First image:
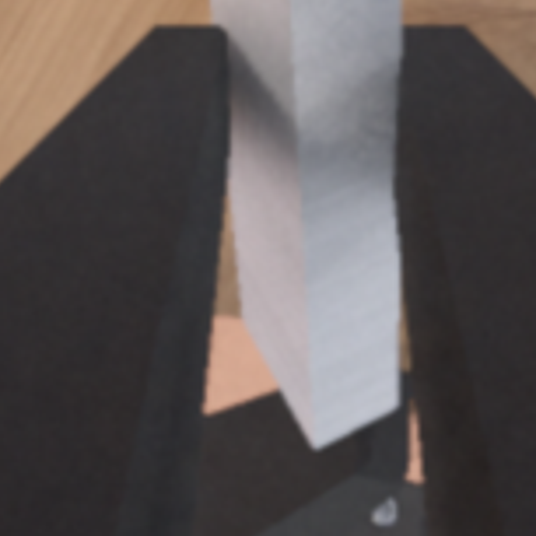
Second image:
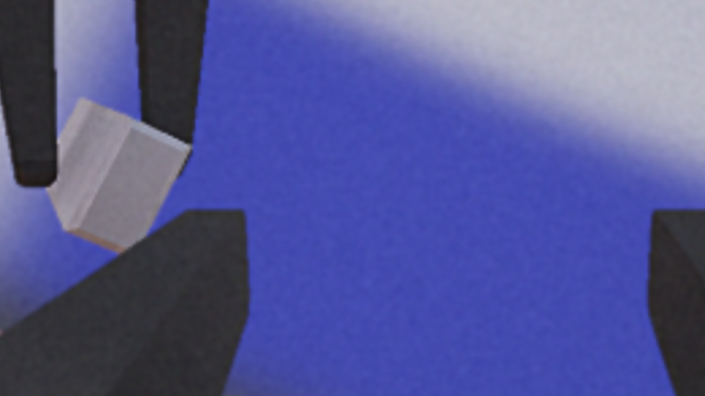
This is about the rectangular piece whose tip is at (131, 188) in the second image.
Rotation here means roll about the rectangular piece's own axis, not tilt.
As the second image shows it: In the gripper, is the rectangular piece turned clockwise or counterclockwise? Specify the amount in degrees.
28° clockwise
